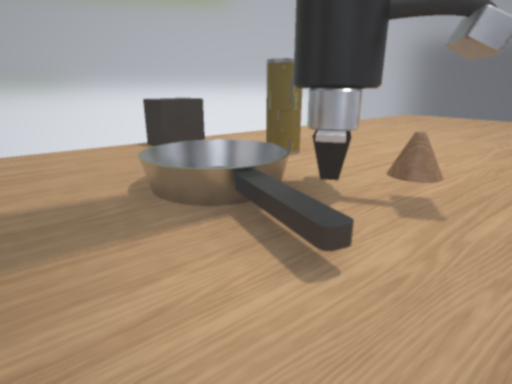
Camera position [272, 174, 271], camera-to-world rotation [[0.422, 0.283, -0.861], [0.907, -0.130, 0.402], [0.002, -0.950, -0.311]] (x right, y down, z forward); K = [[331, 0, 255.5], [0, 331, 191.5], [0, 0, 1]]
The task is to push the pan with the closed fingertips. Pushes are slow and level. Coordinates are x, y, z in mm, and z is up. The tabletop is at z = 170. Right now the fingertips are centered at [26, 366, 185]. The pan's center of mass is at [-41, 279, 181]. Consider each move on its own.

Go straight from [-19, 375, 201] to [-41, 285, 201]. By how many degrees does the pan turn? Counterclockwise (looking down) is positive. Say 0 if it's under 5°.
0

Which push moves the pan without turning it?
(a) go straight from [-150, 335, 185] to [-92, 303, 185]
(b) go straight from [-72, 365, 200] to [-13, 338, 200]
(a)

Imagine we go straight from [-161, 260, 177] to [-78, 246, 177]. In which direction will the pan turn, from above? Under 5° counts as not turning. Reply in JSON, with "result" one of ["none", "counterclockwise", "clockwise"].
{"result": "counterclockwise"}

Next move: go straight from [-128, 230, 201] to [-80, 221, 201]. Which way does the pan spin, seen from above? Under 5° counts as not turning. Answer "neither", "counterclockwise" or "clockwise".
counterclockwise

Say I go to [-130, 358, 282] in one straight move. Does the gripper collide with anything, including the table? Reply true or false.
false

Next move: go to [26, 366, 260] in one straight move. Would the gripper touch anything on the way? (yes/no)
no

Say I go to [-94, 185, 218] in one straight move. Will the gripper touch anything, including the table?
Yes.

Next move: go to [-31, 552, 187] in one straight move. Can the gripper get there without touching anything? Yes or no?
No
